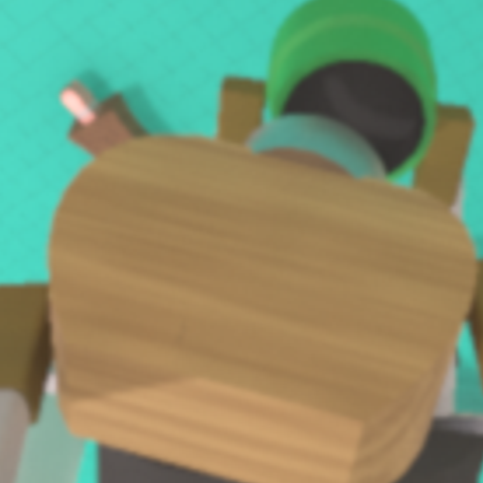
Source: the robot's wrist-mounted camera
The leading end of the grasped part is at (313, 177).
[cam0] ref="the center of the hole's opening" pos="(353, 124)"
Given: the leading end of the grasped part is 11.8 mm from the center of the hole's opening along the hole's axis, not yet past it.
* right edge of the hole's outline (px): (426, 124)
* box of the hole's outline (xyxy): [280, 58, 426, 184]
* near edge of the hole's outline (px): (354, 58)
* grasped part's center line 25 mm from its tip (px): (276, 266)
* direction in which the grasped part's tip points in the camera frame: [0.21, -0.59, 0.78]
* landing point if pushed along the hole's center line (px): (314, 141)
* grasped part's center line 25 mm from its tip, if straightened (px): (310, 271)
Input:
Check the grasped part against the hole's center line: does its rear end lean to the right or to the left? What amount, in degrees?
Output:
12 degrees left
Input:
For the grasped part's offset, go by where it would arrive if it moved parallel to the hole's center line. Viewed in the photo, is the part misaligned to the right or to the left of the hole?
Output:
Left
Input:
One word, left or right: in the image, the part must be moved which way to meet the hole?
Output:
right
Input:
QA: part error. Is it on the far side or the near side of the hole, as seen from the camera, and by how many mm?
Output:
Far side, 4 mm
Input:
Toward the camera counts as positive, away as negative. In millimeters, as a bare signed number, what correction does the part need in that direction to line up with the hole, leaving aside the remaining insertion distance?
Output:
4
